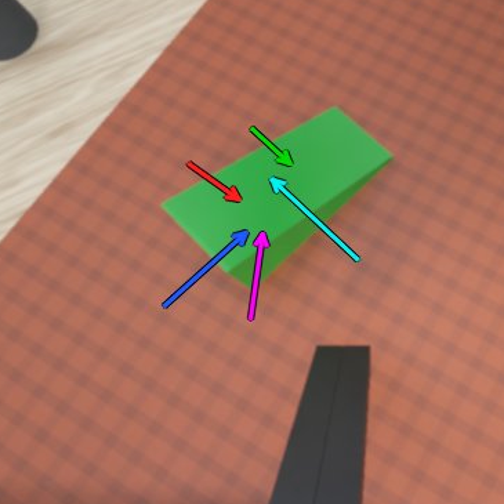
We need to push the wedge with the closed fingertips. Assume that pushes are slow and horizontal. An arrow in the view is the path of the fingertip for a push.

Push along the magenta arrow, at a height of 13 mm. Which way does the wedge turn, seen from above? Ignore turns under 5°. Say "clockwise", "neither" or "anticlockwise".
clockwise
